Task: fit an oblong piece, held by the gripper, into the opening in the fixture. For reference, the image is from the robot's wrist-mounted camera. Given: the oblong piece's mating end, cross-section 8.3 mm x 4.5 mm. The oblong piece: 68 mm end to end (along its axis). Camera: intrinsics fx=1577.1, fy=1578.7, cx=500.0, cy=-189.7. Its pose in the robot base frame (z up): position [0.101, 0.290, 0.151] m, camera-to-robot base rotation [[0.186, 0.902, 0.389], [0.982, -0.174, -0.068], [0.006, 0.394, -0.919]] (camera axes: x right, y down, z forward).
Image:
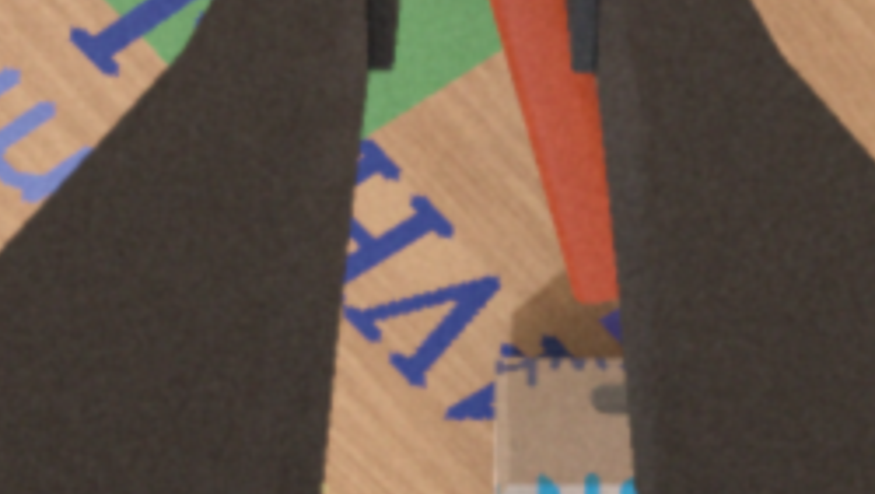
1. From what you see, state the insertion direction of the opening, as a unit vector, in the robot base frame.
[0.98, -0.20, 0.00]

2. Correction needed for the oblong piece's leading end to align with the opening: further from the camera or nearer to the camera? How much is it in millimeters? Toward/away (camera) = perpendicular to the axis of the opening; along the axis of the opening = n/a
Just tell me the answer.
0.4 mm further

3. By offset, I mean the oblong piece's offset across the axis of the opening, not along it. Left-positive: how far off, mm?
2.5 mm

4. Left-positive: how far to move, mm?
-2.5 mm
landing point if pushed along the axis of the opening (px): x=605, y=399
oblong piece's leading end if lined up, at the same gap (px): x=633, y=286

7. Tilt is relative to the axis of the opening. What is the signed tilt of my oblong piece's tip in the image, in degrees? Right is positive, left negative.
15°

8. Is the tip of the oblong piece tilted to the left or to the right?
The tip is tilted to the right.

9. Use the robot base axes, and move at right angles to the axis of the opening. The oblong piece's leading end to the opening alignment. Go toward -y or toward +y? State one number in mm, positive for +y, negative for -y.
2.4
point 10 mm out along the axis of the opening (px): x=630, y=329
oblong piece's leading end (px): x=610, y=287
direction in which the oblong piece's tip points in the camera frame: [0.24, 0.90, 0.37]
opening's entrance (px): x=627, y=398

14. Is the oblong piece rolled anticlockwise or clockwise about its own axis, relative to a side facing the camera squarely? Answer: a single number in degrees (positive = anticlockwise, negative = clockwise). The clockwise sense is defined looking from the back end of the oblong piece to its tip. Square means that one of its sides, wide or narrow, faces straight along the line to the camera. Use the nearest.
-6
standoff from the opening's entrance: 15.8 mm

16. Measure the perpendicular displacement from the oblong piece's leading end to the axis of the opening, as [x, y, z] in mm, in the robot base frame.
[0.5, 2.4, -0.2]
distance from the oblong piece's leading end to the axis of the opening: 2.5 mm
